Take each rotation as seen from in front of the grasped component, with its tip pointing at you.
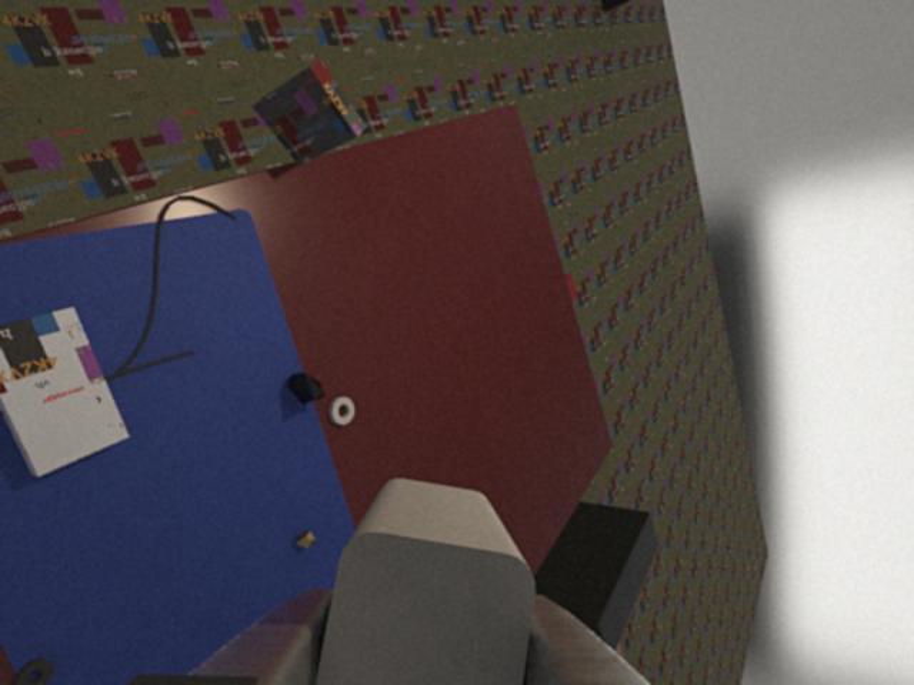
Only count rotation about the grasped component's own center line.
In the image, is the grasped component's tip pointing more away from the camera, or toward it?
away

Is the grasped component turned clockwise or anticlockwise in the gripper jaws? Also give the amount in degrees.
8° anticlockwise
